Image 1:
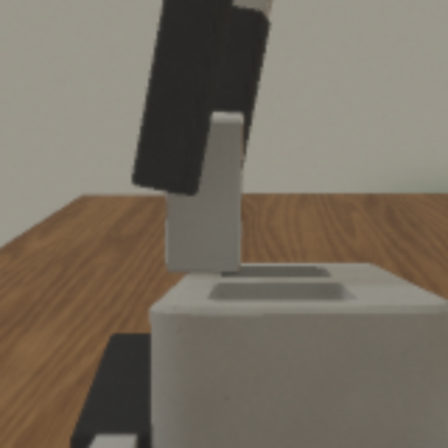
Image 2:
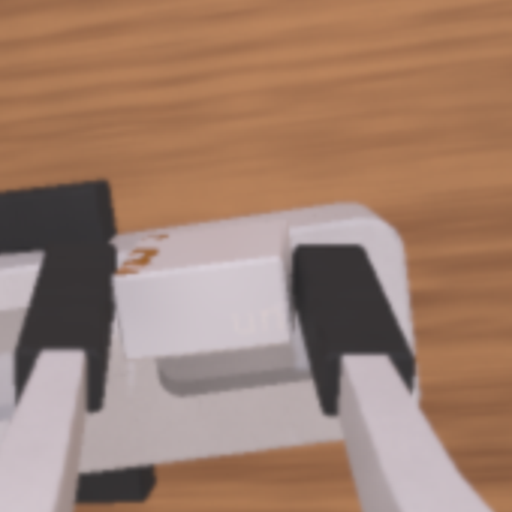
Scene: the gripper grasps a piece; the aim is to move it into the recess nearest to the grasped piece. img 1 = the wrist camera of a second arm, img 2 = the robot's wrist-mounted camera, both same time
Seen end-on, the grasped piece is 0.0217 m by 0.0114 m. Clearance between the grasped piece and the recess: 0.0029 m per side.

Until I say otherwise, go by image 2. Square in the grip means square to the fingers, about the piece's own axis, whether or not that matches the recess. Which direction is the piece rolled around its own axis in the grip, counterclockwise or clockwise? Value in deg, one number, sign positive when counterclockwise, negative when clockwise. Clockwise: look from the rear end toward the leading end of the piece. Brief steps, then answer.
Across its leading end, its midline runs from (148, 274) to (289, 256)
Square in the fingers, that would run from (147, 262) to (289, 268)
So it's rolled about 10° counterclockwise
Final answer: +10

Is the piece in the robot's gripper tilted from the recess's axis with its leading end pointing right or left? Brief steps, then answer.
Leading end at (217, 265)
20 mm back along its center line: (202, 304)
If it were straight, that would be at (224, 298)
The difference has a component of 21.8 px left
At about 7.91 px/mm, that's 21.8 / 7.91 = 2.8 mm
Its rear end leans asin(2.8 / 20) = 8° that way, so its leading end points right
Final answer: right

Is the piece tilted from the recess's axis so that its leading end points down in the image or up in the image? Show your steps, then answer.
Leading end at (217, 265)
20 mm back along its center line: (202, 304)
If it were straight, that would be at (224, 298)
The difference has a component of 7.1 px down in the image
At about 7.67 px/mm, that's 7.1 / 7.67 = 0.9 mm
Its rear end leans asin(0.9 / 20) = 3° that way, so its leading end points up in the image
Final answer: up

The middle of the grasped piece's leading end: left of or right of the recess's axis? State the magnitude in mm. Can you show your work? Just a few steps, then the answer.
Leading end at (217, 265), recess at (244, 333)
Gap along the axis ≈ 2.1 mm
Pushed straight in, it lands at (217, 262)
Its miss has a component of 28.7 px left
Scale that way ≈ 6.76 px/mm
Offset = 28.7 / 6.76 = 4.2 mm
Final answer: left, 4.2 mm

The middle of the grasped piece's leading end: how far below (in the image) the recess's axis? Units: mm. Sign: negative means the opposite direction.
-10.7

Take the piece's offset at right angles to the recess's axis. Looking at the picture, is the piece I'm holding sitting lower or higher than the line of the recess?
higher
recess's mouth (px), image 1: (275, 271)
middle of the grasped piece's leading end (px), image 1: (205, 259)
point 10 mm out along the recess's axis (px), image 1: (275, 210)
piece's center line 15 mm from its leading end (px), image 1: (206, 166)
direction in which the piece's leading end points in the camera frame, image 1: [-0.02, 0.97, 0.24]
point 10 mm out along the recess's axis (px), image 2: (249, 352)
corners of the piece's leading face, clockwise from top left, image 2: (142, 240), (283, 221), (294, 291), (154, 307)
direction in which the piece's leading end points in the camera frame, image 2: [0.18, -0.22, 0.96]
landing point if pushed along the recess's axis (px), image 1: (205, 272)

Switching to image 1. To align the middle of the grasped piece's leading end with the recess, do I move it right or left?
right

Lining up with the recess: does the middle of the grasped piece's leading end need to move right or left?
right
